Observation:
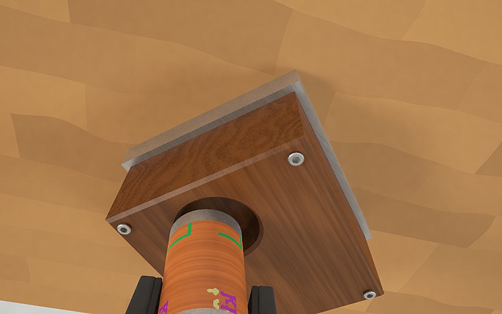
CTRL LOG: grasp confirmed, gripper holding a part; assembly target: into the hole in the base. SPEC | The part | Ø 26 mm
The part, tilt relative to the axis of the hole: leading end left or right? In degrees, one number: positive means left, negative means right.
5

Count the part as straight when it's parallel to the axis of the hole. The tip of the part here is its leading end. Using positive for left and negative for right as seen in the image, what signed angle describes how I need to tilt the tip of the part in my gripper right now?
-5°

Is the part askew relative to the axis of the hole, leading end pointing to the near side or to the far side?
far side

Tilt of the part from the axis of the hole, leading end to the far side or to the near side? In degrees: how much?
far side, 2 deg
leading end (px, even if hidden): (206, 232)
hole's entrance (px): (218, 231)
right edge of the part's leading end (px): (235, 234)
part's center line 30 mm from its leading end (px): (203, 303)
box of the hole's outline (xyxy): [177, 199, 259, 259]
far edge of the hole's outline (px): (214, 258)
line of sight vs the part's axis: 44 deg
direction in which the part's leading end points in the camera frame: [-0.08, -0.54, 0.84]
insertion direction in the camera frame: [0.01, -0.56, 0.83]
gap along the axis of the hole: 1 mm
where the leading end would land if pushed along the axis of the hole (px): (206, 230)
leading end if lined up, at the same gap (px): (218, 233)
